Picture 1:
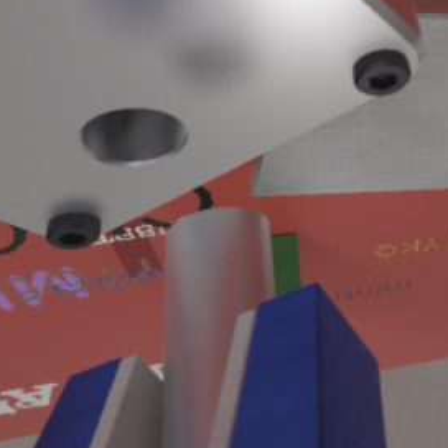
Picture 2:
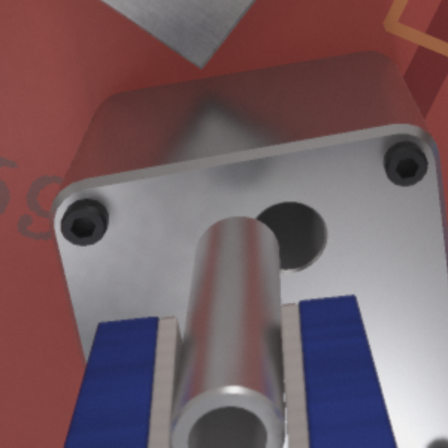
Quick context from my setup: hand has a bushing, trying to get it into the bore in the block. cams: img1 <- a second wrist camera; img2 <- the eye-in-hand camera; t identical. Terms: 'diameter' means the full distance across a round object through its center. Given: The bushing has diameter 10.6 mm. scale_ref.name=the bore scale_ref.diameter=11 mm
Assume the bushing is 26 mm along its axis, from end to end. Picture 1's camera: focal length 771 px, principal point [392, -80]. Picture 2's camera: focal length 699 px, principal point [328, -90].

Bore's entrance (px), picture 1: [134, 138]
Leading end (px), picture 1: [218, 232]
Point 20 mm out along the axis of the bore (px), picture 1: [119, 330]
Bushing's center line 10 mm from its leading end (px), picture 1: [221, 334]
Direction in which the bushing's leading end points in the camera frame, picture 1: [-0.19, -0.68, 0.70]
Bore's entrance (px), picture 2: [287, 237]
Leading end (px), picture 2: [237, 254]
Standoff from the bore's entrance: 11.0 mm
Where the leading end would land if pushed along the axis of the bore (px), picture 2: [239, 203]
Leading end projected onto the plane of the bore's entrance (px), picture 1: [217, 139]
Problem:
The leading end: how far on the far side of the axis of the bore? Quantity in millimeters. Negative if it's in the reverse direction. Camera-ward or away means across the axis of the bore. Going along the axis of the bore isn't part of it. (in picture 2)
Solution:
-6.1
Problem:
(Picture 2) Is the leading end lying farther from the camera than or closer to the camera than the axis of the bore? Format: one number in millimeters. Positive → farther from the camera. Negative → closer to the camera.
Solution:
-6.1
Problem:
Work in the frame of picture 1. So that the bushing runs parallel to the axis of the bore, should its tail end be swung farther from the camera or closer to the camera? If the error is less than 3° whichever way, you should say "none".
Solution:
none
